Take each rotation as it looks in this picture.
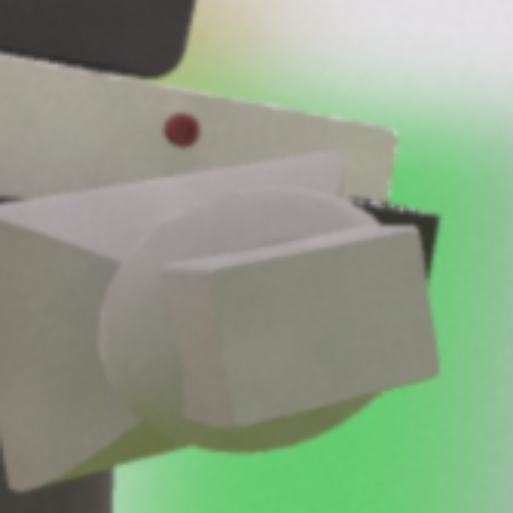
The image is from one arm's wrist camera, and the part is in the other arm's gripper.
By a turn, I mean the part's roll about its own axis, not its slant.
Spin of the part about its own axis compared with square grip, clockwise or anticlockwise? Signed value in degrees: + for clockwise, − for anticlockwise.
-18
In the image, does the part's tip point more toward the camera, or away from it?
Toward
